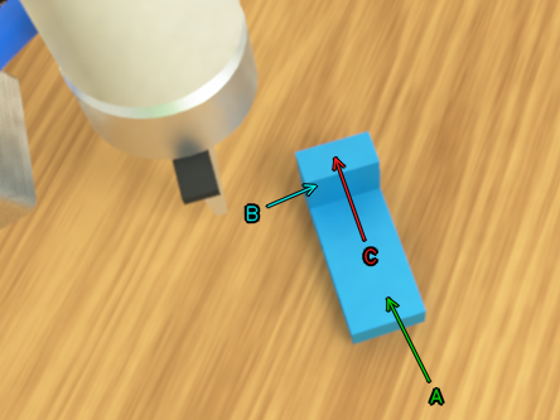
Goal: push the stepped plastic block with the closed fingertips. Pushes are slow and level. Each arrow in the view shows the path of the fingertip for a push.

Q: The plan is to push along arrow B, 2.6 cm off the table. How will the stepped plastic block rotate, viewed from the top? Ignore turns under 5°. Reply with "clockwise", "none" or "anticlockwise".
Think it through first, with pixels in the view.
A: The push goes from (267, 206) to (315, 186).
In the view, it goes mostly right.
The center of mass is at (355, 228). Projected to the push's height, it's at (354, 219).
The push's line passes above the center of mass.
Pushing right, above the center of mass, turns it clockwise.
Answer: clockwise
